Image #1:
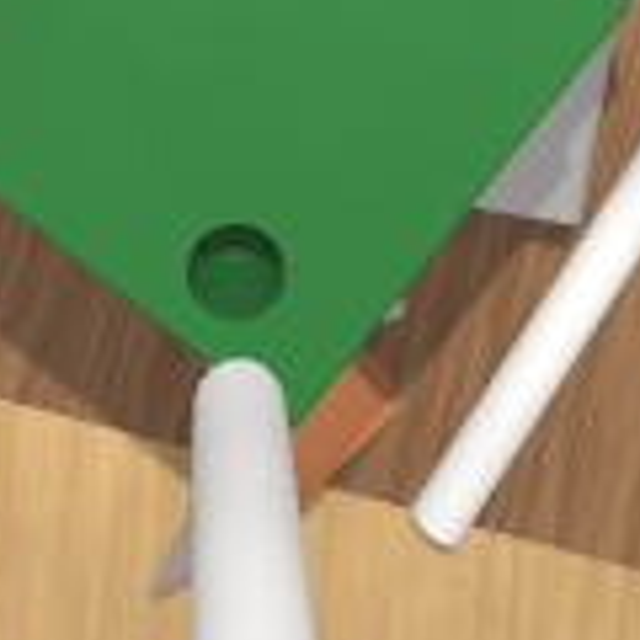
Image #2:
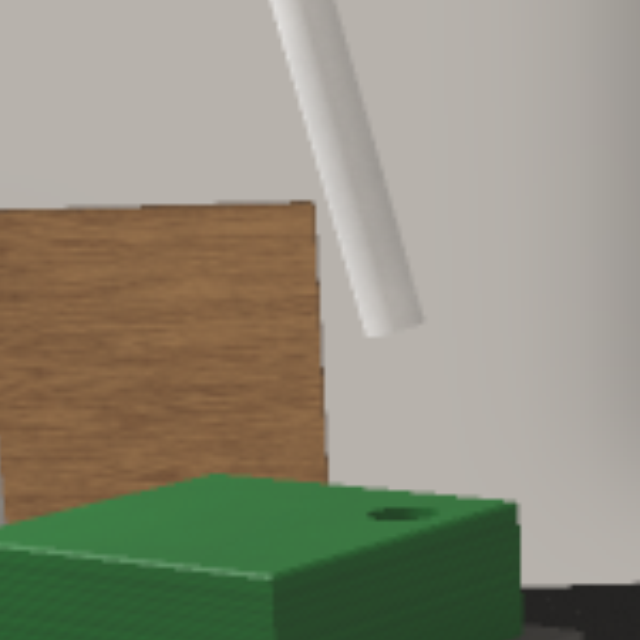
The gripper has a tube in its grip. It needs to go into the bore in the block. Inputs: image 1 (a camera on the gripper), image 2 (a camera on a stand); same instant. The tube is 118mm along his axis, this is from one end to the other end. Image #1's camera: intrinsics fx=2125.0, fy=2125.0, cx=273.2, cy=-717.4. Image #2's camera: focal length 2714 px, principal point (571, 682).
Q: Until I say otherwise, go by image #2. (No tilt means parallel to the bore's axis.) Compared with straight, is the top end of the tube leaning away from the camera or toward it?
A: Away

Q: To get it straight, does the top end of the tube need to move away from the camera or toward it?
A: Toward

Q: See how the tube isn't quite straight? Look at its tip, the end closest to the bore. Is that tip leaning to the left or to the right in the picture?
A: Right
